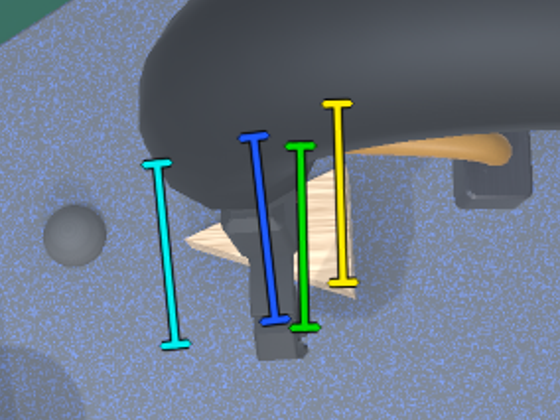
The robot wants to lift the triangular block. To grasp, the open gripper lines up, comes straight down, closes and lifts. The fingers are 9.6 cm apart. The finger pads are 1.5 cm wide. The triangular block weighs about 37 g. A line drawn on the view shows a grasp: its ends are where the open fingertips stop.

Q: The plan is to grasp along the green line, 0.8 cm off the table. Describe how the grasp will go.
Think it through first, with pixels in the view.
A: Open fingertips: (300, 146) and (304, 327)
Way in: clear.
The fingers overlap it by 1.5 cm from their tips.
Width at the pads: 5.2 cm
Once gripped, the pads press on it about 20° from head-on.
Weight: about 37 g
Center of mass: (296, 235), 0.3 cm horizontally from the middle of where it's gripped
The pads can hold that.
Answer: It's held firmly, and lifts cleanly.
